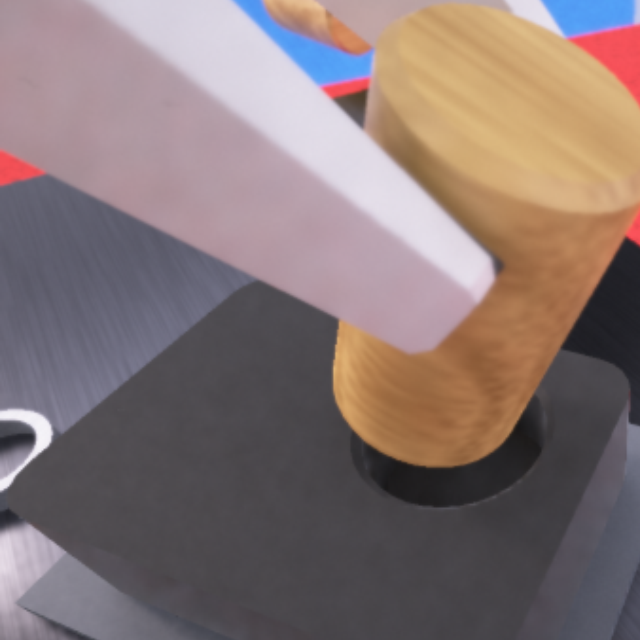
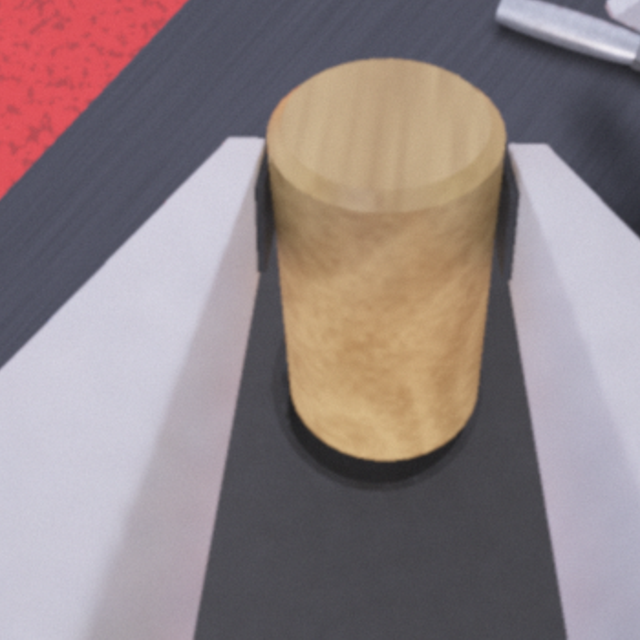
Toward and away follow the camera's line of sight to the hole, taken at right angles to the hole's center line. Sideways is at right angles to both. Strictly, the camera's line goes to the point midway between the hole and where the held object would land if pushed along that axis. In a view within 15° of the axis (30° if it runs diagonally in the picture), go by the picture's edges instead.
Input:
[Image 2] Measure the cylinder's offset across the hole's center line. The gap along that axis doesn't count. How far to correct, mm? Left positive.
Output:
1.1 mm
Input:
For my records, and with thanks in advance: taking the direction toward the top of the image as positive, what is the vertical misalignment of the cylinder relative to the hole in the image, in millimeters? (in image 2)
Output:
-2.5 mm
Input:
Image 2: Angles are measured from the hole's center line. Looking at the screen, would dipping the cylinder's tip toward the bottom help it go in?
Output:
No
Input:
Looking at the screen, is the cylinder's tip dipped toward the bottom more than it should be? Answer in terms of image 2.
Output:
Yes
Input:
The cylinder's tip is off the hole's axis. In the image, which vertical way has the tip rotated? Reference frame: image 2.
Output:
Down
